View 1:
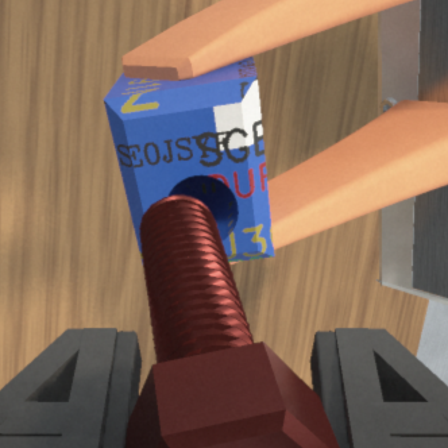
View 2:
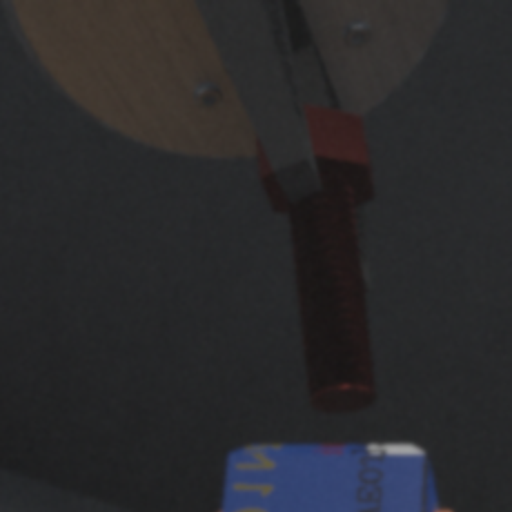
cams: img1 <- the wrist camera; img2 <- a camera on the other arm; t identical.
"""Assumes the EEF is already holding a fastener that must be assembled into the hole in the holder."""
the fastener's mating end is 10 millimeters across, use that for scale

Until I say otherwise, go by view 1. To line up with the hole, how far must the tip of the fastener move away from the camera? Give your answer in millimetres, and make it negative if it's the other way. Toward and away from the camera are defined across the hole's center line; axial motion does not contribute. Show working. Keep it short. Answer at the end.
View 1: tip at (177, 229), hole at (201, 212)
View 2: tip at (343, 402), hole at (317, 468)
Let g be the gap along the axis, d the offset away from view 1's camera, and s the offset to the right in view 1
s ≈ -3.0 mm
In view 1 it looks 2.4 mm out along the axis: 0.35 g + 0.93 d + 0.04 s = 2.4
In view 2 it looks 9.8 mm out along the axis: 0.91 g - 0.2 d + 0.36 s = 9.8
Solving: g = 11.6 mm, d = -1.7 mm
Answer: 1.7

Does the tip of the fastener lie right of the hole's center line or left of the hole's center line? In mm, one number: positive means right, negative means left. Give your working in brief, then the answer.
Tip at (177, 229), hole at (201, 212)
Gap along the axis ≈ 11.5 mm
Pushed straight in, it lands at (182, 198)
Its miss has a component of 20.7 px left
Scale that way ≈ 7.02 px/mm
Offset = 20.7 / 7.02 = 2.9 mm
Answer: -2.9

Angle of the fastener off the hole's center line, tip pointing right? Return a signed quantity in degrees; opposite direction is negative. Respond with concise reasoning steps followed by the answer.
Tip at (177, 229)
30 mm back along its center line: (214, 392)
If it were straight, that would be at (155, 362)
The difference has a component of 62.9 px right
At about 11.13 px/mm, that's 62.9 / 11.13 = 5.7 mm
Its tail end leans asin(5.7 / 30) = 11° that way, so its tip points left
Answer: -11

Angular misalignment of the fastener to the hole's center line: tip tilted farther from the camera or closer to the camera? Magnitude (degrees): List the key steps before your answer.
Tip at (177, 229)
30 mm back along its center line: (214, 392)
If it were straight, that would be at (155, 362)
The difference has a component of 26.8 px farther from the camera
At about 9.01 px/mm, that's 26.8 / 9.01 = 3.0 mm
Its tail end leans asin(3.0 / 30) = 6° that way, so its tip points closer to the camera
Answer: 6° closer

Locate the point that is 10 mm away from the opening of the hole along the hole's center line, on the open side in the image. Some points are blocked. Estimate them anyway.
(199, 240)

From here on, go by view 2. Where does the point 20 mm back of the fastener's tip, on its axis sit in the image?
(328, 271)

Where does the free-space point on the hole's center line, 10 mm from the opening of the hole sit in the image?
(323, 403)

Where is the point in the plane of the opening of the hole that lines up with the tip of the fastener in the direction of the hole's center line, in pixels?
(338, 476)

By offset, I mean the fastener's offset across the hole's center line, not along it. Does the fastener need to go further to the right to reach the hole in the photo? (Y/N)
N

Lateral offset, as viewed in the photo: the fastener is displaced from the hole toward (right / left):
Right

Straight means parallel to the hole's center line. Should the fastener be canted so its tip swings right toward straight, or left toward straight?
Left

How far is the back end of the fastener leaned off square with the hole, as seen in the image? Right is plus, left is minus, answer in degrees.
-10°
